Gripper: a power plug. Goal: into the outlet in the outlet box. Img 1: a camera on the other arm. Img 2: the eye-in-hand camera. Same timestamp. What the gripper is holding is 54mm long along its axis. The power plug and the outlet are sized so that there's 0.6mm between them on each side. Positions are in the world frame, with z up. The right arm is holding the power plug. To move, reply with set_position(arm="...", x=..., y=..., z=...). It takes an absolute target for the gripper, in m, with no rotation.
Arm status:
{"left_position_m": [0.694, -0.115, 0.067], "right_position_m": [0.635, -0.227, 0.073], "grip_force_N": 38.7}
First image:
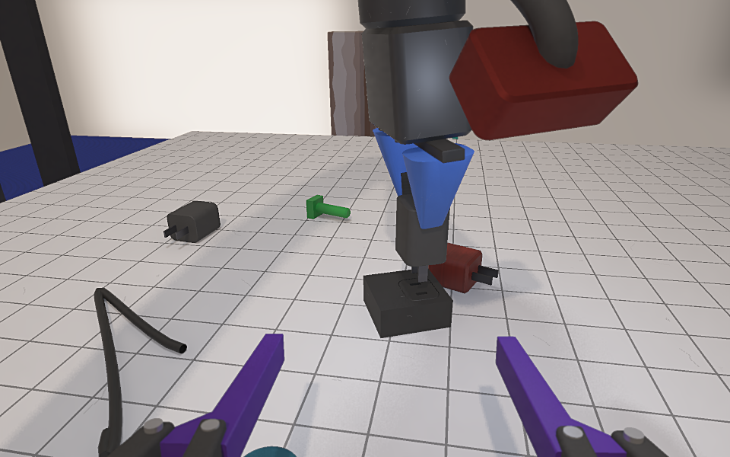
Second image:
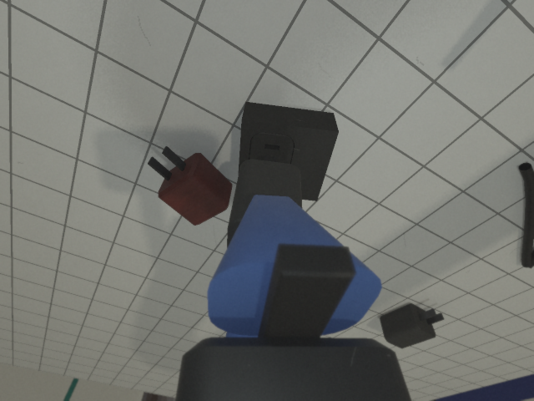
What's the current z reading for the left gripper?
0.067
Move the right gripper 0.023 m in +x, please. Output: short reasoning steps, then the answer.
Now at [0.635, -0.227, 0.073]
Move by [0.023, 0.000, 0.000]
x: 0.635 + 0.023 = 0.658
y: -0.227 + 0.000 = -0.227
z: 0.073 + 0.000 = 0.073
Answer: set_position(arm="right", x=0.658, y=-0.227, z=0.073)
